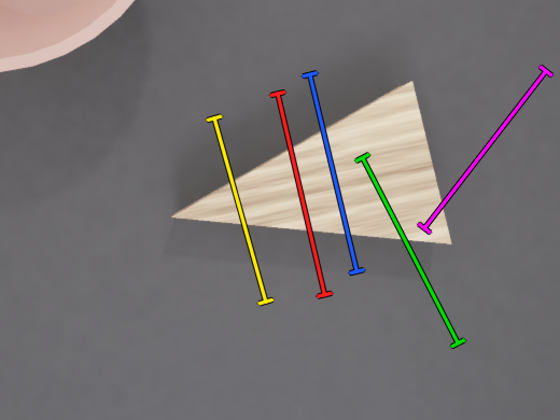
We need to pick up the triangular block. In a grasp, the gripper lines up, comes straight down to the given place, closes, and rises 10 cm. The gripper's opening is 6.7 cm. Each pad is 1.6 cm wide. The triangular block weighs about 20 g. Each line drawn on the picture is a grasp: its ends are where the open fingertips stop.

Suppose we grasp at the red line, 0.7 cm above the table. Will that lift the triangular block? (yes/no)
yes
